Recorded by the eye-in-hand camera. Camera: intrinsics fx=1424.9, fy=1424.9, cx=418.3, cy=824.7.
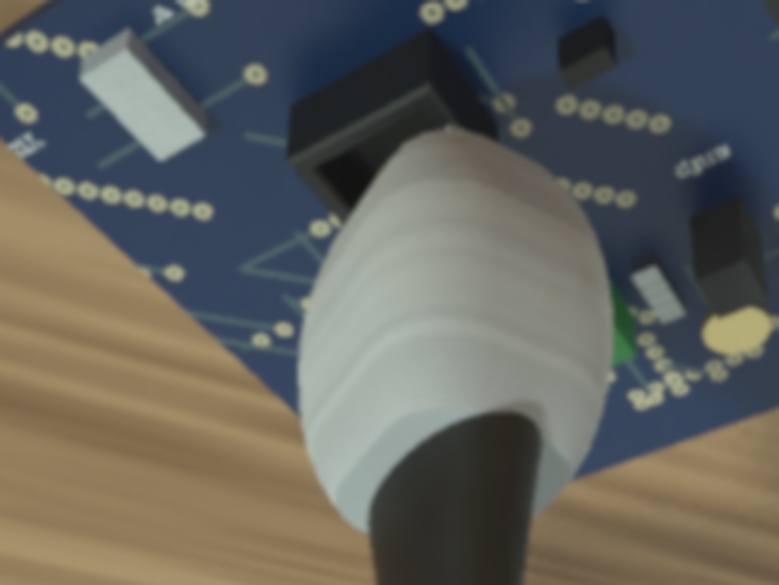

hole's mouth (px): (393, 174)
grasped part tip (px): (454, 170)
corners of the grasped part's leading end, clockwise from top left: (450, 123), (505, 150), (457, 213), (404, 188)
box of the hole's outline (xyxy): [314, 113, 471, 230]
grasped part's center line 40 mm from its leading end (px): (450, 539)
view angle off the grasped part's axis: 42°
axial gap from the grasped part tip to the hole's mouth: 2.1 mm
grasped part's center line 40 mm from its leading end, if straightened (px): (450, 539)
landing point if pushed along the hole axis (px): (454, 153)
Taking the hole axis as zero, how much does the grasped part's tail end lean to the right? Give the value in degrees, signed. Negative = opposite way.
0
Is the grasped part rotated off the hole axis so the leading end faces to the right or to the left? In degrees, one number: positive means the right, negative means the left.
0
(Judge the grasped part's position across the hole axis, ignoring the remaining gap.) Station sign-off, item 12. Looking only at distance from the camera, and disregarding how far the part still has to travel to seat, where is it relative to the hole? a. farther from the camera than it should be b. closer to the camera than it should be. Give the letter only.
b
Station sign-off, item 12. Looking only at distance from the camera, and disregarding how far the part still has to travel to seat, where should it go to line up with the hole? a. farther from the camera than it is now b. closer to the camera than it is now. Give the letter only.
a
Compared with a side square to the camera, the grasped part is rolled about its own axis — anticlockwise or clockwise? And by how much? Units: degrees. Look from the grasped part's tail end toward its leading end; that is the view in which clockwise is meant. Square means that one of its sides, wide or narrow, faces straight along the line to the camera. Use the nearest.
clockwise, 30°
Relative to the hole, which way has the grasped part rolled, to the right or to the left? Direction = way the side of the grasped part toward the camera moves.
left
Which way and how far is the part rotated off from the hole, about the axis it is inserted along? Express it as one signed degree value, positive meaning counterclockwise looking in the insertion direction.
+28°
